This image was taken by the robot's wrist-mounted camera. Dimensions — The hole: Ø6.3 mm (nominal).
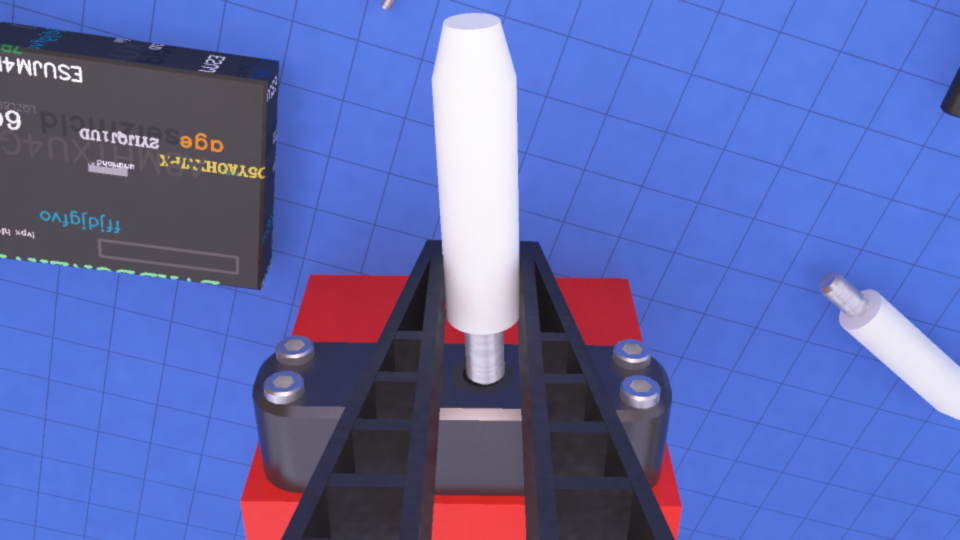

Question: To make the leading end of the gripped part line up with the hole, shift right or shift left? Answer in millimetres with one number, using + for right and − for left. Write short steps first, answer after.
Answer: Tip at [485, 376], hole at [482, 374]
Gap along the axis ≈ 6.1 mm
Pushed straight in, it lands at [485, 409]
Its miss has a component of 3.0 px right
Scale that way ≈ 6.57 px/mm
Offset = 3.0 / 6.57 = 0.5 mm
Answer: -0.5
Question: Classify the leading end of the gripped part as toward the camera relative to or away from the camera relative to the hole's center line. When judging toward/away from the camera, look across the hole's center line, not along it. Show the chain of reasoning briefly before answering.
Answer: Tip at [485, 376], hole at [482, 374]
Gap along the axis ≈ 6.1 mm
Pushed straight in, it lands at [485, 409]
Its miss has a component of 34.5 px toward the camera
Scale that way ≈ 4.15 px/mm
Offset = 34.5 / 4.15 = 8.3 mm
Answer: Toward
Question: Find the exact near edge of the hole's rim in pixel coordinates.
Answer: [482, 387]
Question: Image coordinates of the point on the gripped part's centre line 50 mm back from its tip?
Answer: [472, 39]
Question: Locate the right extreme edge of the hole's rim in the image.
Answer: [502, 374]
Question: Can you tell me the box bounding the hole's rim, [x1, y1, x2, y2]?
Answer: [462, 362, 502, 387]
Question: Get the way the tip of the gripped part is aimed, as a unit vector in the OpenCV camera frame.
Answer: [0.03, 0.86, 0.51]
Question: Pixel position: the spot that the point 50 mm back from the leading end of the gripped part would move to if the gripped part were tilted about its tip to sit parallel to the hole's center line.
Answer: [490, 39]
